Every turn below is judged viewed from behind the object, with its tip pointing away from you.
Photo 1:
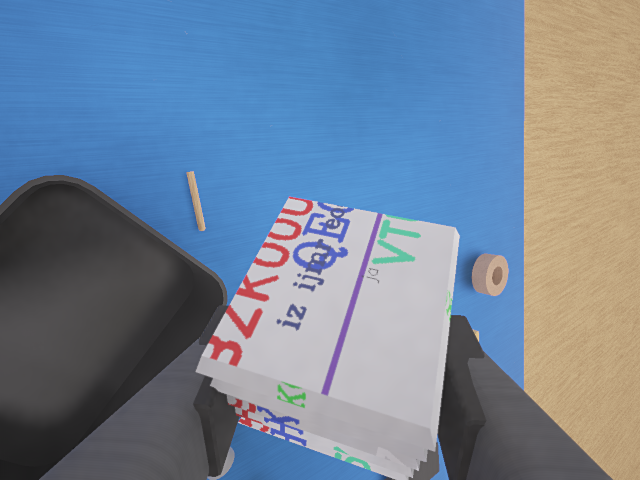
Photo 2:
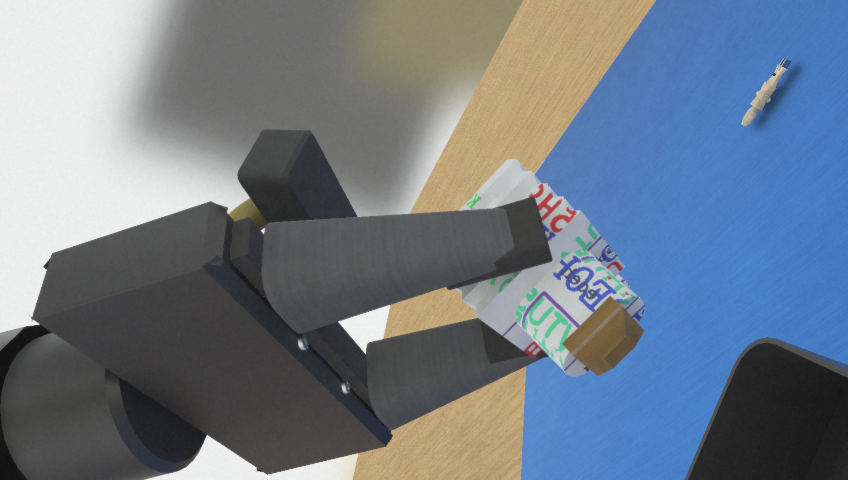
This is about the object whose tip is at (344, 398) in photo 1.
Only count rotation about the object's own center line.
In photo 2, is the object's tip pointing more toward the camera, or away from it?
toward

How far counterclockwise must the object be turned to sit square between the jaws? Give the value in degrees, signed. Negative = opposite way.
15

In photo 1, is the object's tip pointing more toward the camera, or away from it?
away
